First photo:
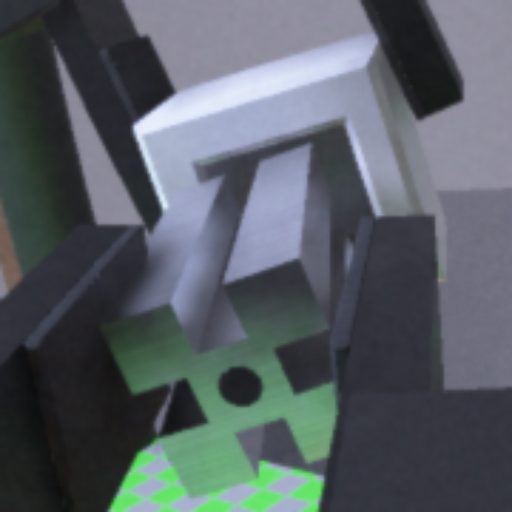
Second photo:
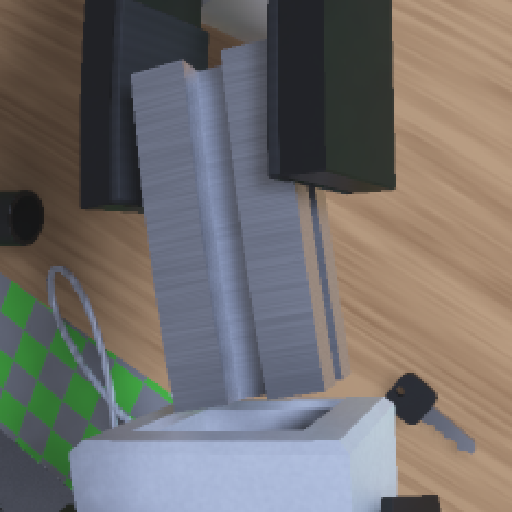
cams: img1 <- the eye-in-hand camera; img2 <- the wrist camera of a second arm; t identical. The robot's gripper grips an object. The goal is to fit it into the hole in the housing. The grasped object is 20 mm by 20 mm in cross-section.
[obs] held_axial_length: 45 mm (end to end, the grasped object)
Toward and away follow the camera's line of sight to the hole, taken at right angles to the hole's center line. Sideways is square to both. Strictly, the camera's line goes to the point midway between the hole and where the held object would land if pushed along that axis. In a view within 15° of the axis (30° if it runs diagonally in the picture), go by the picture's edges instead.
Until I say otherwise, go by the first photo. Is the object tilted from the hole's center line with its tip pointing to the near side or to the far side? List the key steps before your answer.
If it were straight, the object would be seen about 22° from end-on
It's seen about 19° from end-on
Its back end leans 22 - 19 = 3° to the near side, so its tip points to the far side
Final answer: far side

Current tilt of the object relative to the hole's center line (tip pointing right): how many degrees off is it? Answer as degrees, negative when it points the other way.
-5

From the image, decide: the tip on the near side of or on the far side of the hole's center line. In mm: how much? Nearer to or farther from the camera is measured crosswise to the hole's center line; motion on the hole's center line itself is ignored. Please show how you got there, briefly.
The first photo: tip at (269,234), hole at (296,217)
The second photo: tip at (268,391), hole at (244,414)
Let g be the gap along the axis, d the offset away from the first photo's camera, and s the offset to the right in the first photo
s ≈ -2.2 mm
In the first photo it looks 3.7 mm out along the axis: 0.35 g + 0.94 d + 0.02 s = 3.7
In the second photo it looks 2.8 mm out along the axis: 0.99 g + 0.07 d + 0.15 s = 2.8
Solving: g = 3.0 mm, d = 2.9 mm
Final answer: 2.9 mm to the far side

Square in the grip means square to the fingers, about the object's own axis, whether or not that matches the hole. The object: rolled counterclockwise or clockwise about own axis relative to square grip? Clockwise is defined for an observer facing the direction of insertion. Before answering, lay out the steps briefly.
Across its tip, its midline runs from (203,258) to (337,210)
Square in the fingers, that would run from (198,238) to (342,229)
So it's rolled about 16° counterclockwise
Final answer: counterclockwise

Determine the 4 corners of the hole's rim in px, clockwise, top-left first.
(201,167), (343,125), (391,265), (252,302)

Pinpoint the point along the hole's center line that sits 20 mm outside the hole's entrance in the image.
(271,270)

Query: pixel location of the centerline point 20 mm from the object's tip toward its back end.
(259,288)

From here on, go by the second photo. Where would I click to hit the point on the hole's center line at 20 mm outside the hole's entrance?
(236,269)

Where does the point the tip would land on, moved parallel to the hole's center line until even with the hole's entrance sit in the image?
(270,413)

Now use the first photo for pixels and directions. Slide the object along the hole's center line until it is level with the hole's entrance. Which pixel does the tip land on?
(273,227)

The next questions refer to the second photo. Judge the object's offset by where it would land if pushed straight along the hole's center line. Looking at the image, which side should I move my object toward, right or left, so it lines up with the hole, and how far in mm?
Left, 3.6 mm

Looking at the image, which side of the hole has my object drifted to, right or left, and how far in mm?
Right, 3.6 mm

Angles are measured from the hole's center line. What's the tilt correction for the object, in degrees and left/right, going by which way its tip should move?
6° left

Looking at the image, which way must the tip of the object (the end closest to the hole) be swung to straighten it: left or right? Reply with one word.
left
